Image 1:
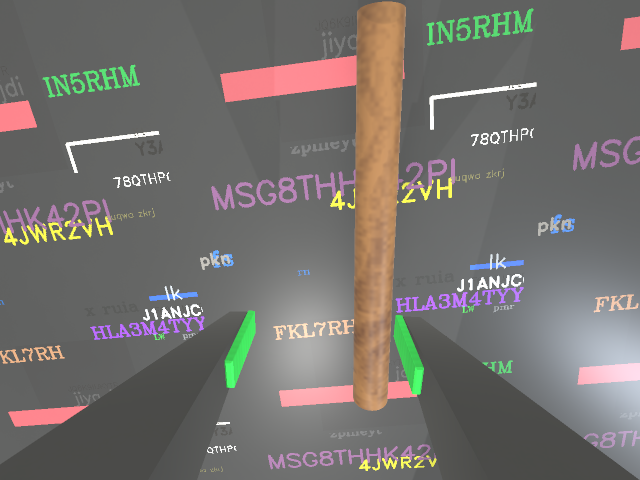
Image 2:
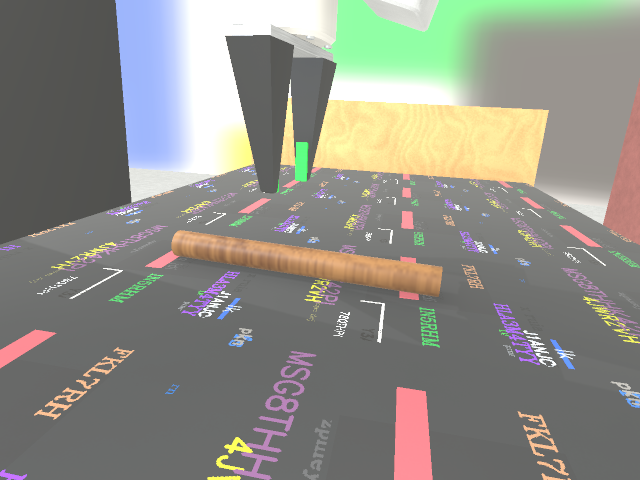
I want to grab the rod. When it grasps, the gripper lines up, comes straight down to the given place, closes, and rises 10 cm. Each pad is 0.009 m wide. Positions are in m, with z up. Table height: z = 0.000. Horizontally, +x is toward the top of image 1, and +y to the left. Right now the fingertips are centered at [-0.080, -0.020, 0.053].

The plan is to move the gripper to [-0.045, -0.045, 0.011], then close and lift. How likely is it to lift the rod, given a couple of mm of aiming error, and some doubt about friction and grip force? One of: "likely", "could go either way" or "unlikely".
could go either way

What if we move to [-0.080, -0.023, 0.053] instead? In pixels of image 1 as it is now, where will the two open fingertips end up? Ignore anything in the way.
[264, 321] and [403, 325]

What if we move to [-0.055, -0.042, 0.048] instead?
[318, 249] and [461, 253]

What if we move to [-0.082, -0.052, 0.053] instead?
[349, 329] and [488, 333]

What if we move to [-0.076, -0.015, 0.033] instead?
[253, 287] and [373, 290]

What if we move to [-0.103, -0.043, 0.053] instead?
[322, 378] and [454, 382]

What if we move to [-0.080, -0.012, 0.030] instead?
[247, 292] and [363, 295]

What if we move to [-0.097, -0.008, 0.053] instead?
[225, 362] and [357, 366]
